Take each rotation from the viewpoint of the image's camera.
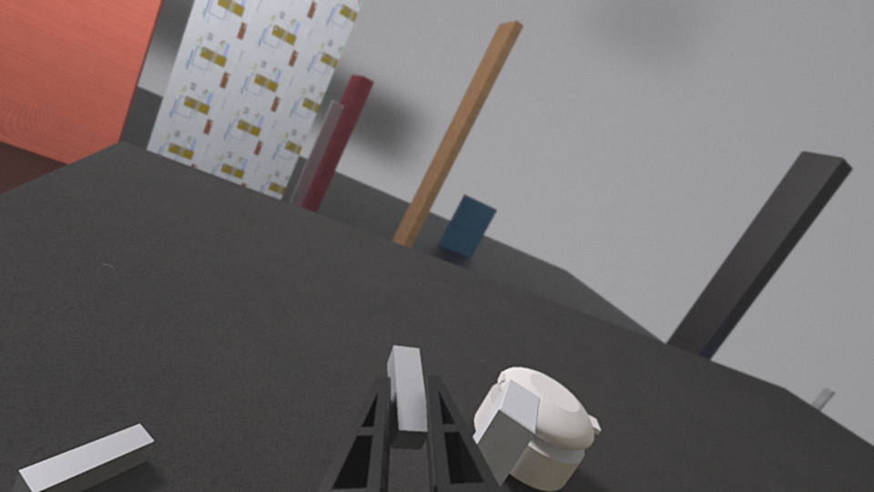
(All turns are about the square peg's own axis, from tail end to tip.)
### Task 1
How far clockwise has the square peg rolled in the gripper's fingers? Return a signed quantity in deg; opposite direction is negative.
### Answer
16
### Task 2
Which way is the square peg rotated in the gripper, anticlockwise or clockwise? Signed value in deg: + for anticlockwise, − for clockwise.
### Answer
-16
